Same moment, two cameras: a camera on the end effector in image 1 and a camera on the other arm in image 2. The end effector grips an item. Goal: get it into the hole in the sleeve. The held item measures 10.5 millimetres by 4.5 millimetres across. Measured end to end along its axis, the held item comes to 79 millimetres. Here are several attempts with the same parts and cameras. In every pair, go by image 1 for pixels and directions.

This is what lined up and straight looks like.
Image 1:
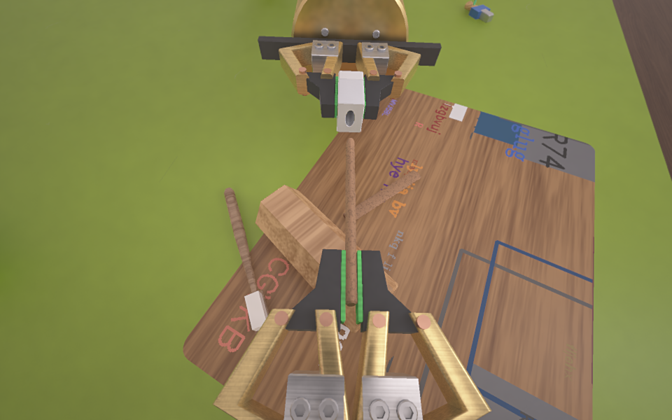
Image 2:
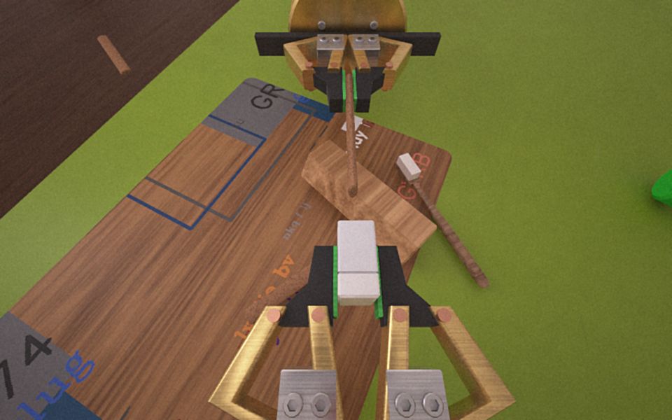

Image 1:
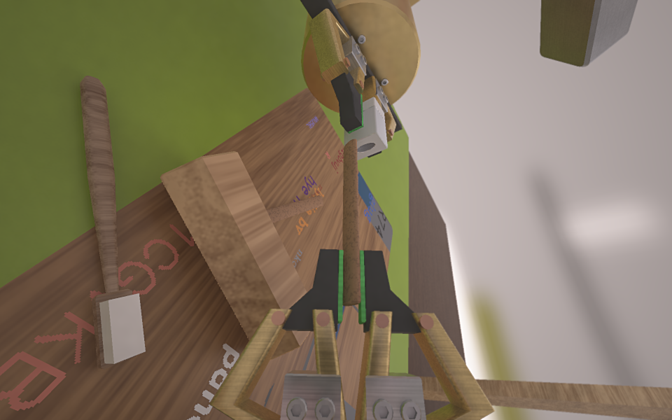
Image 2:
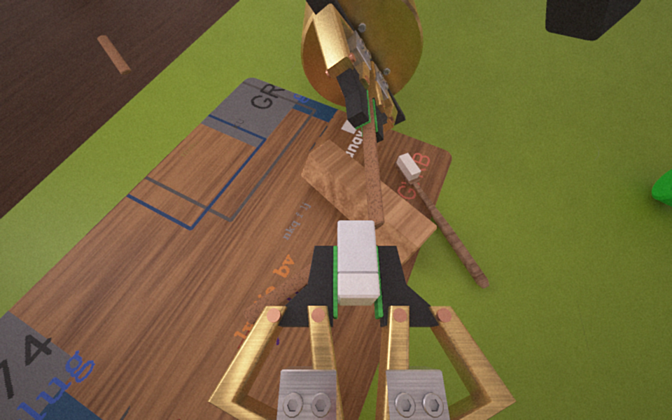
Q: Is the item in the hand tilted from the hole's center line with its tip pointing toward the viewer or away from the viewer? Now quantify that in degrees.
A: 0°
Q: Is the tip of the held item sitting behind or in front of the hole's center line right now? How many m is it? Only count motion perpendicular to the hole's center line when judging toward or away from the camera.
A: 0.0071 m in front
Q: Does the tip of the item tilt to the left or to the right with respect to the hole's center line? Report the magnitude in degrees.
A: 0°
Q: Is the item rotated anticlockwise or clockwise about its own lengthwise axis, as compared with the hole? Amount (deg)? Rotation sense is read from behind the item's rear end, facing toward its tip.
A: 25° anticlockwise

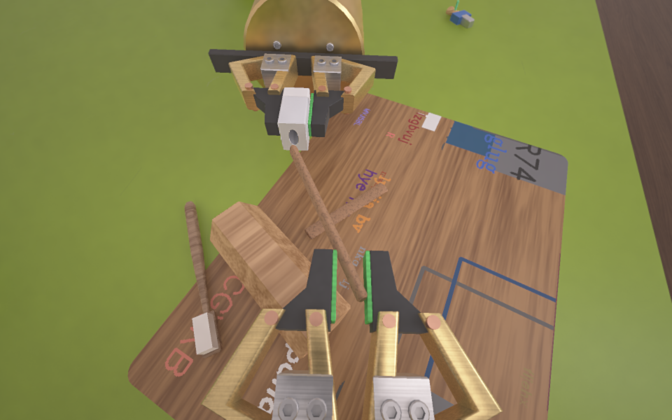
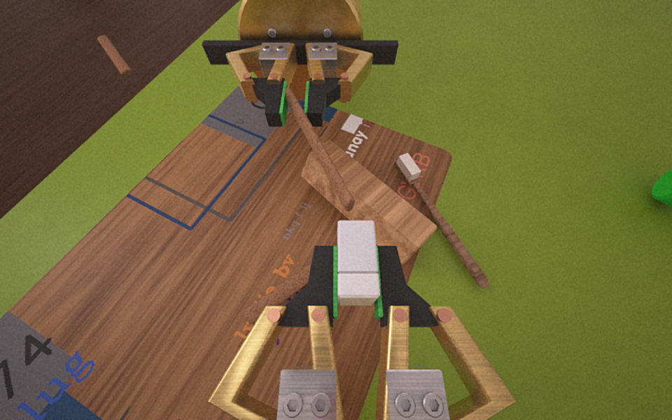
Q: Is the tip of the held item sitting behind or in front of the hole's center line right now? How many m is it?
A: 0.0018 m in front
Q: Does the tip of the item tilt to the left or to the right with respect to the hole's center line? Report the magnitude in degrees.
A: 24° left
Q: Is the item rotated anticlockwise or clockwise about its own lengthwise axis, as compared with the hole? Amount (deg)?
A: 5° anticlockwise

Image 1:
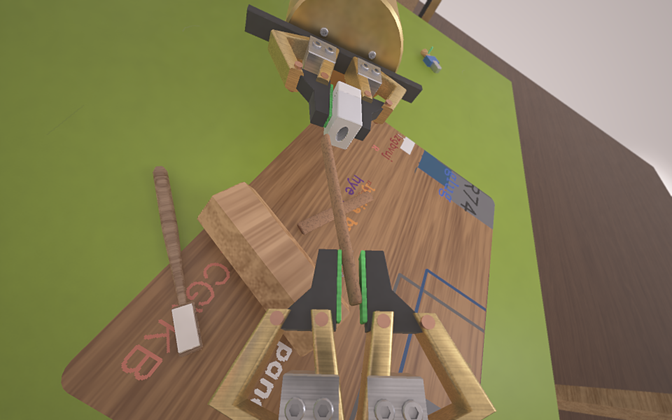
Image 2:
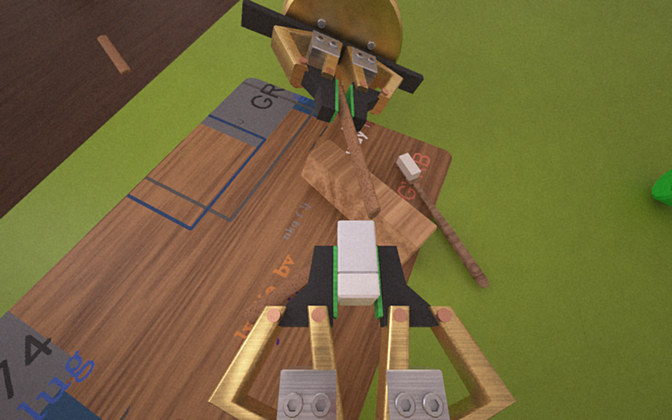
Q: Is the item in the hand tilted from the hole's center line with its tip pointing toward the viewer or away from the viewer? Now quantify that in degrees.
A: 3° toward
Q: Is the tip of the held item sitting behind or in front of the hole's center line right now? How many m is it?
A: 0.0032 m in front
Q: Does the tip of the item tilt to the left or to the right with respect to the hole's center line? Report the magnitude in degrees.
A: 11° left
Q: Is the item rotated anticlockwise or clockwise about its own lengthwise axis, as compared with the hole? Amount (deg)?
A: 13° anticlockwise

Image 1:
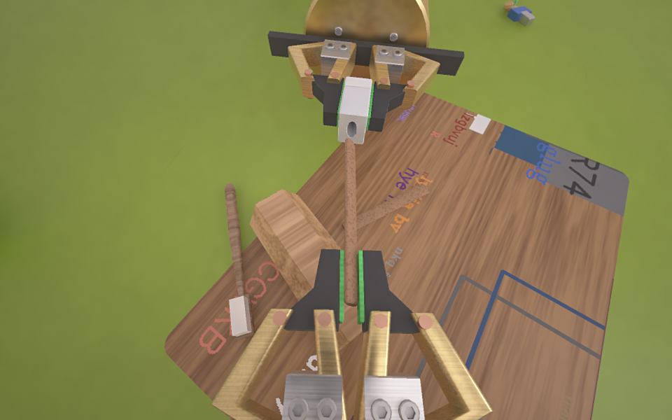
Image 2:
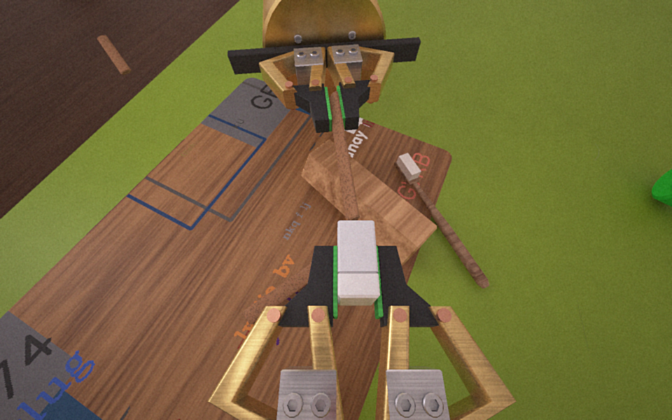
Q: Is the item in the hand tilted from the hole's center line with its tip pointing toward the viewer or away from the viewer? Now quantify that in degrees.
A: 2° away
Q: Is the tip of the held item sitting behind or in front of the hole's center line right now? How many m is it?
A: 0.0038 m behind
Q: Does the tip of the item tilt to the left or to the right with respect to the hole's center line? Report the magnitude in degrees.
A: 7° left
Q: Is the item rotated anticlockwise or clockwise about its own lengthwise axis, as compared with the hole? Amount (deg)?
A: 21° anticlockwise

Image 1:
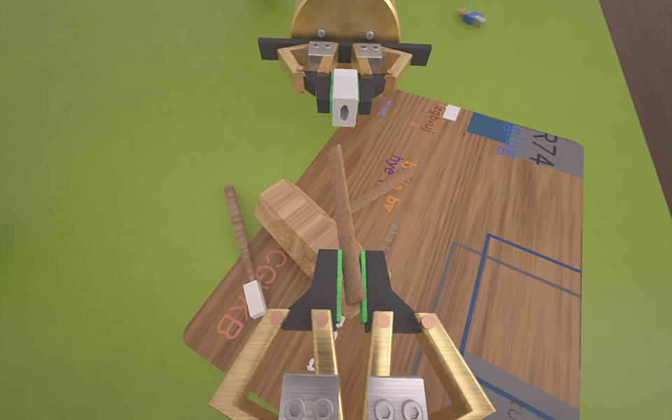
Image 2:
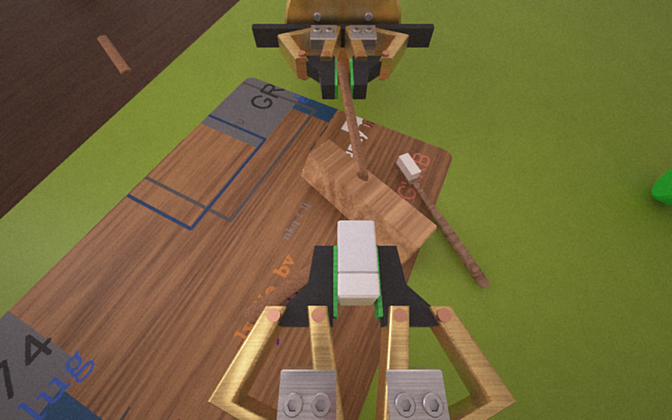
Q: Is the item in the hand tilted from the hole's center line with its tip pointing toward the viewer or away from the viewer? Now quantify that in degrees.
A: 3° away
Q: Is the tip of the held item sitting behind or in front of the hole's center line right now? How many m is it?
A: 0.0010 m behind
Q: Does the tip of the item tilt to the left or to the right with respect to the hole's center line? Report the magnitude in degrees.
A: 7° left
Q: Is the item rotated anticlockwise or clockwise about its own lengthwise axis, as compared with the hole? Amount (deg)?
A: 29° clockwise
